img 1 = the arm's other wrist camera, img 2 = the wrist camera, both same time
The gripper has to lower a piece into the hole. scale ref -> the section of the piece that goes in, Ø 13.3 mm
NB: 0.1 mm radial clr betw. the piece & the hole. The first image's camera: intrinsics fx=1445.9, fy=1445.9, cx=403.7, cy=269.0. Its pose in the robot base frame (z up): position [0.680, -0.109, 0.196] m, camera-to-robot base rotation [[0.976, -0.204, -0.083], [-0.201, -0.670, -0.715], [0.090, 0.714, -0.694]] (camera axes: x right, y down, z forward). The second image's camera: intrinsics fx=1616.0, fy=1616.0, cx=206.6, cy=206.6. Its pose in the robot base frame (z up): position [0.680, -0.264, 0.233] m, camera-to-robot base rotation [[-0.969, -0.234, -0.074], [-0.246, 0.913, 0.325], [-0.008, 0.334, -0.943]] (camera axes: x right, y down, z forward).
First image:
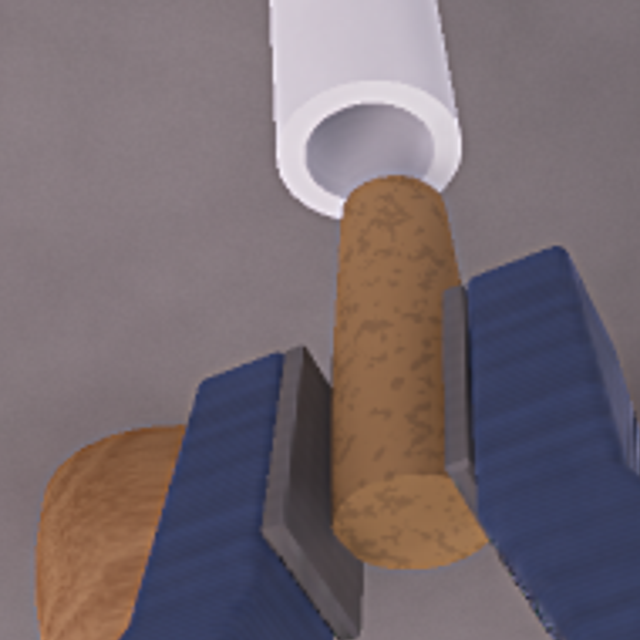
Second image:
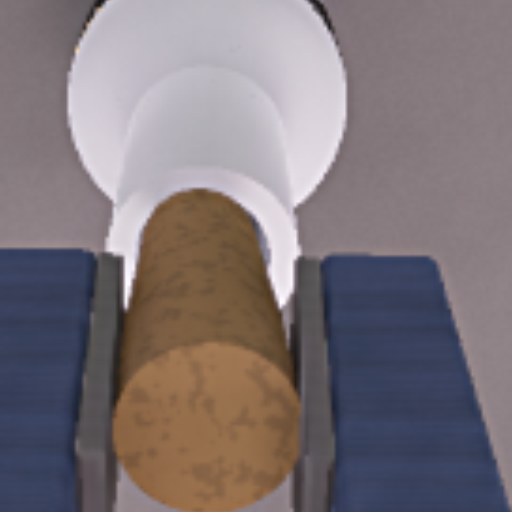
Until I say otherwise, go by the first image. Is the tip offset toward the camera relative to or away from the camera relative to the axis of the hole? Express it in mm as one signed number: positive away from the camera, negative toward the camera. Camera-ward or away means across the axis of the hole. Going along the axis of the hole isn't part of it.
4

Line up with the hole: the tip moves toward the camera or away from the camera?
Toward
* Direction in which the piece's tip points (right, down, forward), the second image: [-0.02, -0.35, 0.94]
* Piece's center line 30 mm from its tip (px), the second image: (206, 383)
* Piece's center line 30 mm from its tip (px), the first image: (410, 450)
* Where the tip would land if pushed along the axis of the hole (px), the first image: (388, 177)

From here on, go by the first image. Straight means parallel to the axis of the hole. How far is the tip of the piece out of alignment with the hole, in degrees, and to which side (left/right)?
2 degrees, right
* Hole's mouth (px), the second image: (202, 258)
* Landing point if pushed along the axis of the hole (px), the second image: (199, 220)
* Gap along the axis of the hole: 6 mm
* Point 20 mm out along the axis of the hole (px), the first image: (385, 294)

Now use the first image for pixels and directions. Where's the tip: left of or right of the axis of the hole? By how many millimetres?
Right, 2 mm
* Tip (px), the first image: (393, 214)
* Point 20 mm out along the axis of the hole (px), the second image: (200, 341)
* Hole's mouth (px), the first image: (369, 153)
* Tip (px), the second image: (198, 241)

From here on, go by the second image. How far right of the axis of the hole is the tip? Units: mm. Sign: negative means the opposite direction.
0
